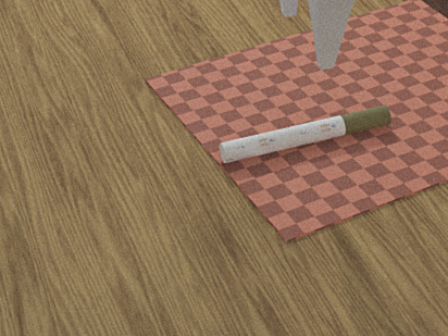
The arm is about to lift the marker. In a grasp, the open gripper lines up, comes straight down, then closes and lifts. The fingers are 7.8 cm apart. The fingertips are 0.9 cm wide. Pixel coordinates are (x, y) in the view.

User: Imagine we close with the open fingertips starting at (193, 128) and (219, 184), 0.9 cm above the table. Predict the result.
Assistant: The fingers miss it, and close on air.
